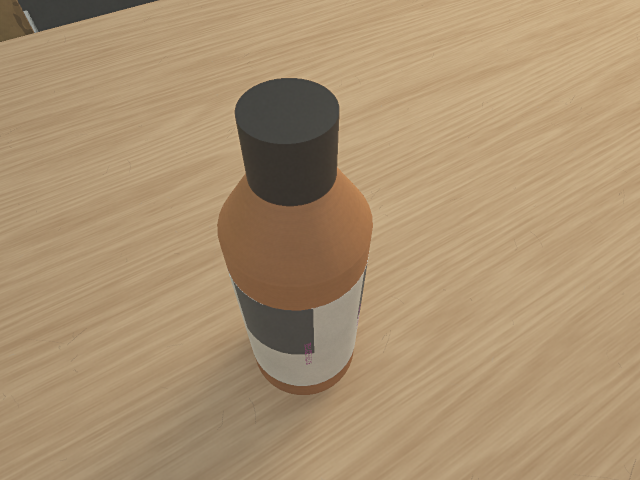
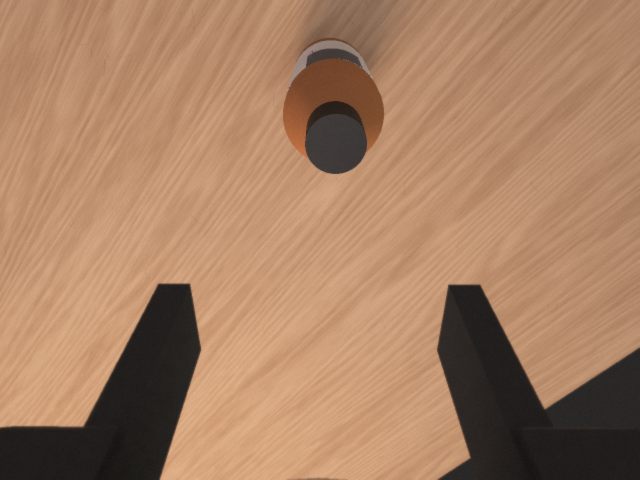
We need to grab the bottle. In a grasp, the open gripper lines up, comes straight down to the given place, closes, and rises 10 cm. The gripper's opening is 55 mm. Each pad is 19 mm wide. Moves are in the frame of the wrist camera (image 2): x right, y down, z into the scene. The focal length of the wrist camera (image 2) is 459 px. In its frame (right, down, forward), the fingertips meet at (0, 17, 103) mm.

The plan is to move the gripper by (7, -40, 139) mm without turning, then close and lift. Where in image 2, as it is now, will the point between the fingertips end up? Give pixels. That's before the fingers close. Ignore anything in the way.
(333, 197)

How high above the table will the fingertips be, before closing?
138 mm

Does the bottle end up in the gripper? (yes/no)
no

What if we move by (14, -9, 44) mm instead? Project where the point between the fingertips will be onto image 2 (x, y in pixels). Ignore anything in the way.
(364, 266)

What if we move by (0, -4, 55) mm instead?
(319, 279)

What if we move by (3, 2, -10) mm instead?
(333, 336)

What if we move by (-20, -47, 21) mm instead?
(245, 127)

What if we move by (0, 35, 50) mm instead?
(319, 396)

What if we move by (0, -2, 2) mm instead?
(319, 308)
